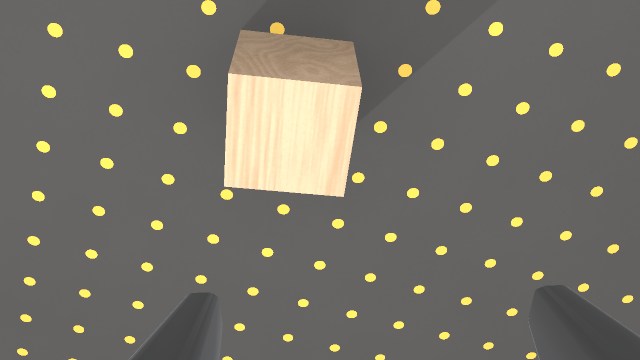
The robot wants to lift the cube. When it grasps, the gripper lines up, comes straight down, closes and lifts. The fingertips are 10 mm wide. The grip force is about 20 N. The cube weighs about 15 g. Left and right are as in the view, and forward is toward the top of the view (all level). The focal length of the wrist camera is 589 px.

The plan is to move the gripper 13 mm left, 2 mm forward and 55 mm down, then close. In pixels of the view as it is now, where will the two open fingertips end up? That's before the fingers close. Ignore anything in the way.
[193, 135] and [404, 132]

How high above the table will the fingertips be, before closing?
25 mm

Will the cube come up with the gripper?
Yes.
